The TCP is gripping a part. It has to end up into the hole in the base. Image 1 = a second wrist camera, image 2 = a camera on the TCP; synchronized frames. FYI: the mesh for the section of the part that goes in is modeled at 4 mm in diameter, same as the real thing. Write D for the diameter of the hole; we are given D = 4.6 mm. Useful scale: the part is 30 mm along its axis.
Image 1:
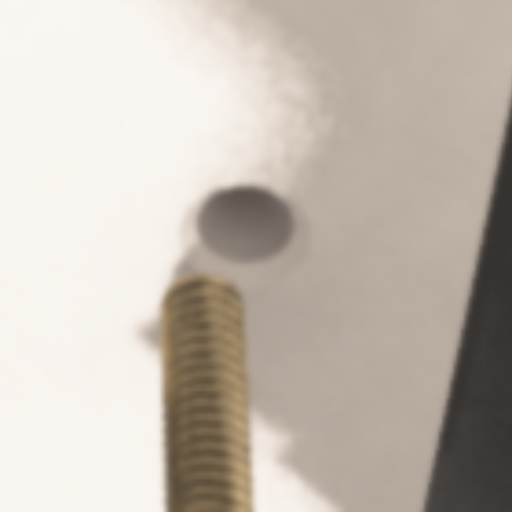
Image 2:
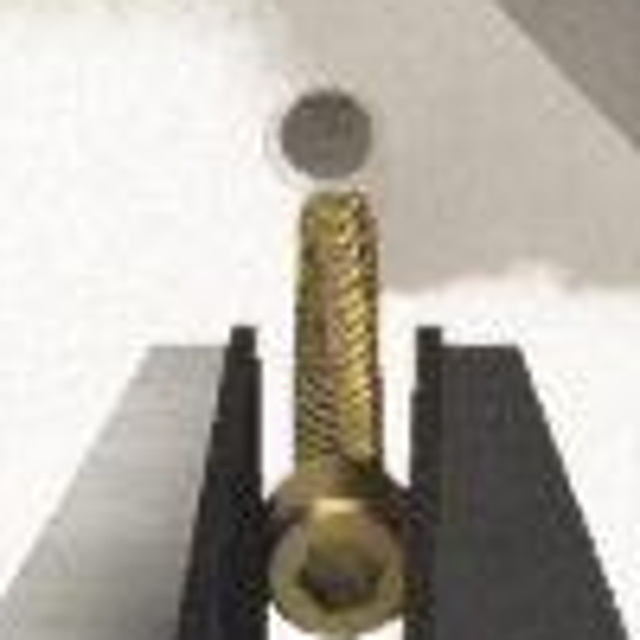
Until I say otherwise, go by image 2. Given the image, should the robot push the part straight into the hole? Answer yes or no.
No. Tilt the part's back end 3° left, pivoting on its tip. Shift the part 0.08 cm left and 0.30 cm to the near side. Then guide it straight in.
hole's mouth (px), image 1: [245, 235]
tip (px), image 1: [201, 302]
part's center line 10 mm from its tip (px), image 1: [207, 461]
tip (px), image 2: [335, 221]
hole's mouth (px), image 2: [326, 143]
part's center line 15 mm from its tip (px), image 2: [337, 383]
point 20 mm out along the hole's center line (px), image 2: [302, 354]
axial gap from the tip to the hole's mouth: 0.19 cm
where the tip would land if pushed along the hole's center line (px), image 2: [337, 203]
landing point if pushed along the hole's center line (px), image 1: [202, 275]
